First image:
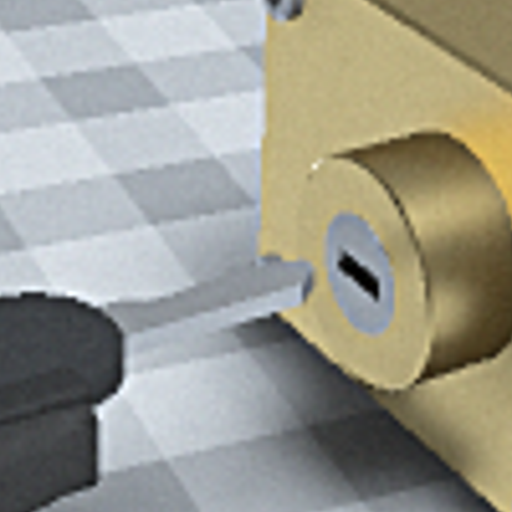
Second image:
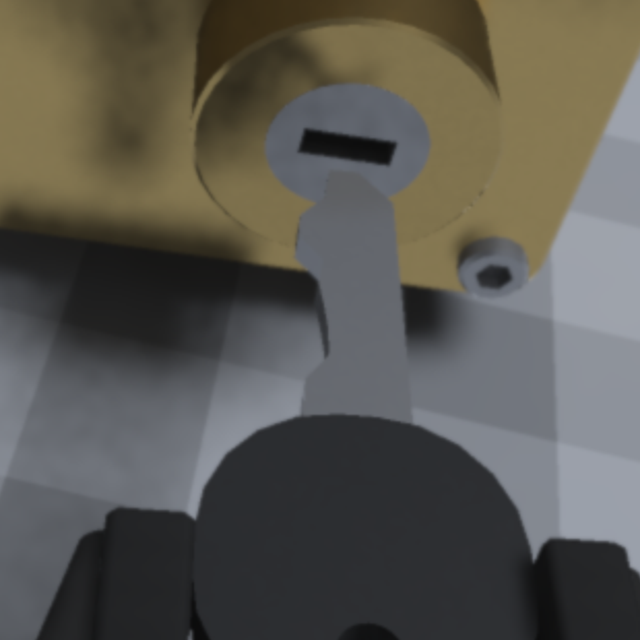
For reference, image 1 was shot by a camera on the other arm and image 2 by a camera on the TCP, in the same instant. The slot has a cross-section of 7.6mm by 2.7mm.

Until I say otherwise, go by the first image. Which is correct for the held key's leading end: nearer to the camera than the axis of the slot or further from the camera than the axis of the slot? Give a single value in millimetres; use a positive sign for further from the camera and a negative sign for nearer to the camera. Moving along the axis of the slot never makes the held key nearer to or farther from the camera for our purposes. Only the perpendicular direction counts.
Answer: 0

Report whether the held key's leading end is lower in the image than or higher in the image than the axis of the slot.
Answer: Higher
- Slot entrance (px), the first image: [359, 274]
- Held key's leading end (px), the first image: [309, 272]
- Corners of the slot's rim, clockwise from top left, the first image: [339, 246], [380, 279], [379, 302], [338, 268]
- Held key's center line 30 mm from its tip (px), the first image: [42, 351]
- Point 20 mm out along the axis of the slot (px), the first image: [190, 324]
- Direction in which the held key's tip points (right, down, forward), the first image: [0.84, -0.25, 0.48]
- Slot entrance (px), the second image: [347, 147]
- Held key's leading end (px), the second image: [341, 181]
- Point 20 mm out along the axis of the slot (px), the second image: [358, 343]
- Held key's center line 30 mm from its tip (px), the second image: [358, 533]
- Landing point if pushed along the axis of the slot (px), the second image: [339, 133]
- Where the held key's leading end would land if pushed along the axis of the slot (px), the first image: [354, 259]
